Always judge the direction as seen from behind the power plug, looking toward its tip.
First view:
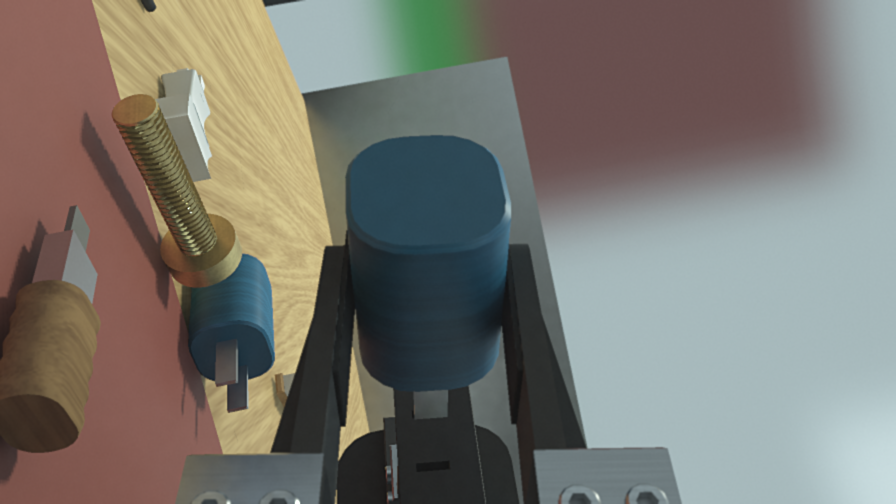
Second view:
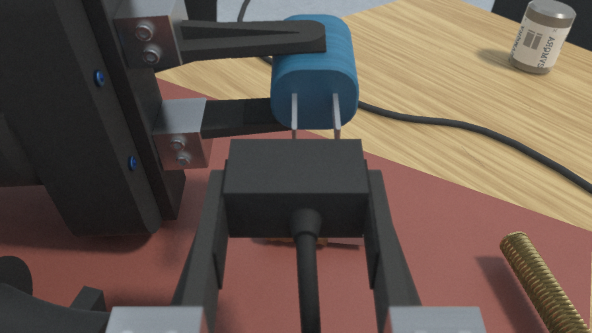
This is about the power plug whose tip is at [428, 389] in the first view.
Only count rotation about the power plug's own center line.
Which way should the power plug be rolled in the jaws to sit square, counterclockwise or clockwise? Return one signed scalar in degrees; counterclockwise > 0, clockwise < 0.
-4
